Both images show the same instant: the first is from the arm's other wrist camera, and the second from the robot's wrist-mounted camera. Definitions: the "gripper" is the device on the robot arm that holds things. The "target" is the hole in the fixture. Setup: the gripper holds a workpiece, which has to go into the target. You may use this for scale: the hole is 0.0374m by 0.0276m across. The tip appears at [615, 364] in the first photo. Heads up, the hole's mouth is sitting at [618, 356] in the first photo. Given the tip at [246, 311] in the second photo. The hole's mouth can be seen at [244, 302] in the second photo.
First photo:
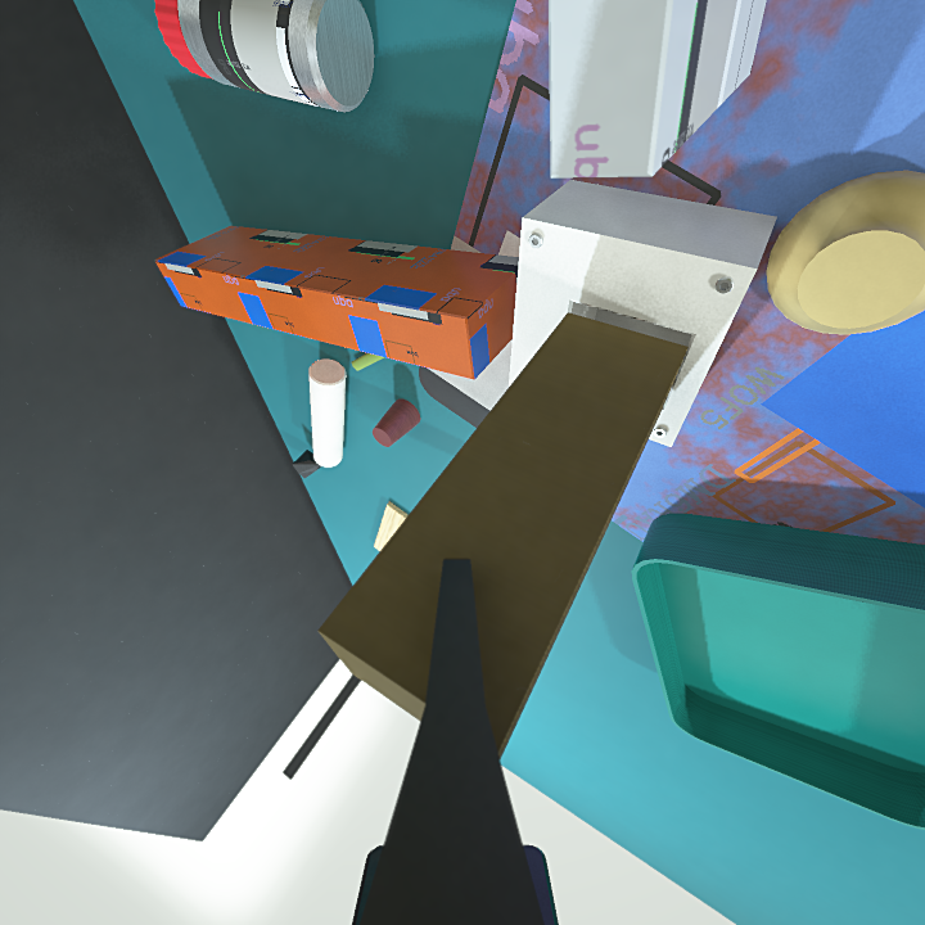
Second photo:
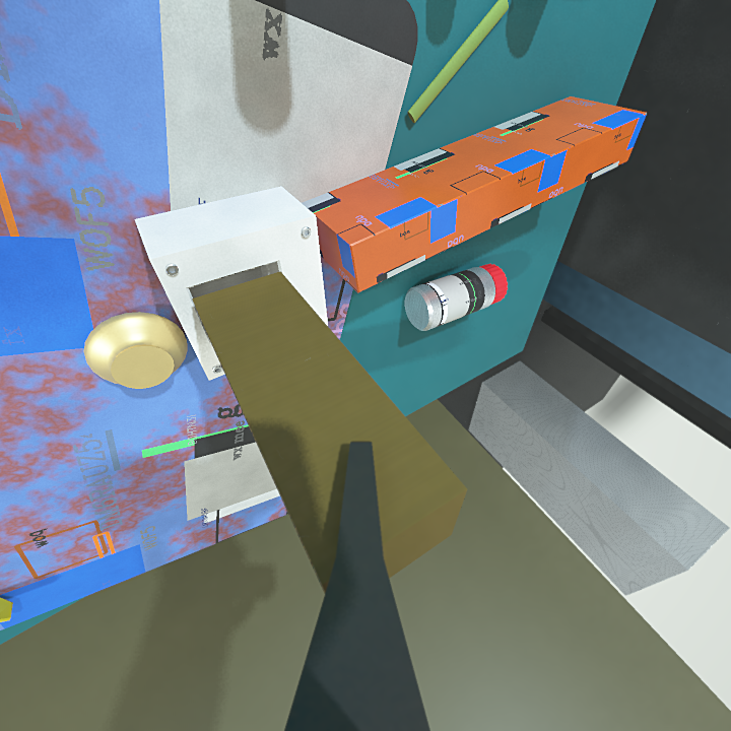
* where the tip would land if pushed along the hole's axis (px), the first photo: [621, 355]
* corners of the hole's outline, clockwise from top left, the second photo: [189, 289], [278, 262], [288, 313], [211, 340]
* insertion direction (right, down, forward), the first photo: [0.52, -0.65, 0.56]
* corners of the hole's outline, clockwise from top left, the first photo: [572, 303], [691, 336], [661, 406], [559, 372]
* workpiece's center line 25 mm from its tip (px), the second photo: [266, 343]
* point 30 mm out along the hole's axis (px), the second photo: [268, 342]
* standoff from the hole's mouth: 5.9 mm

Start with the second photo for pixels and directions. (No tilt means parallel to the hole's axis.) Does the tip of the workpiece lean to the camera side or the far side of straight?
It leans to the far side, by 2°.

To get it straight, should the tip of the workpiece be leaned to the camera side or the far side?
Lean it 2° to the camera side.
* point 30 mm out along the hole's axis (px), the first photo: [584, 409]
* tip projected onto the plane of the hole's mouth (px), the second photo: [242, 304]

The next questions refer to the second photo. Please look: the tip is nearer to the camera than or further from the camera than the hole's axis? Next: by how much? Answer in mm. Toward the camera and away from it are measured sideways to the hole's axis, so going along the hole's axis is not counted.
0.5 mm further

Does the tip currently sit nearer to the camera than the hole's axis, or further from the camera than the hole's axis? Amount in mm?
0.5 mm further
